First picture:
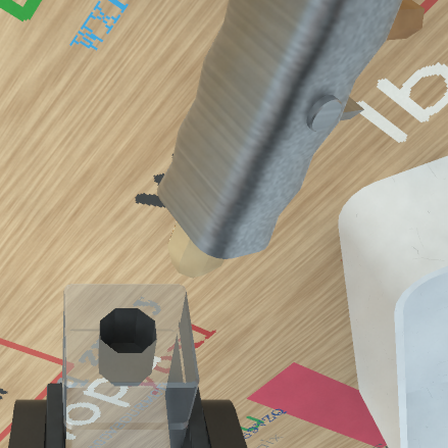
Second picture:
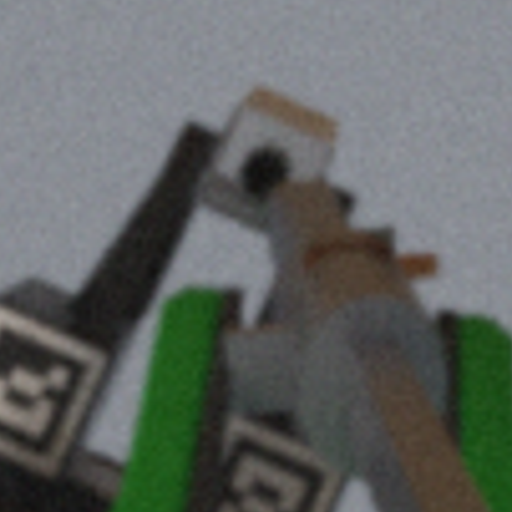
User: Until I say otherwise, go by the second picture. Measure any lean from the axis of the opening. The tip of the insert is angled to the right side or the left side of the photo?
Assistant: It is angled to the left side.

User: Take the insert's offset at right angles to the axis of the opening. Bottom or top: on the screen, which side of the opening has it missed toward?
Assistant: bottom

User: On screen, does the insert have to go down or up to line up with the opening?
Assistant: Up

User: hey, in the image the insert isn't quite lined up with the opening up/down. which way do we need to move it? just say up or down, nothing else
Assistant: up

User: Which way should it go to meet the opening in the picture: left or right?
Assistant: Left

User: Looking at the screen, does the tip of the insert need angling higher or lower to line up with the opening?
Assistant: Lower
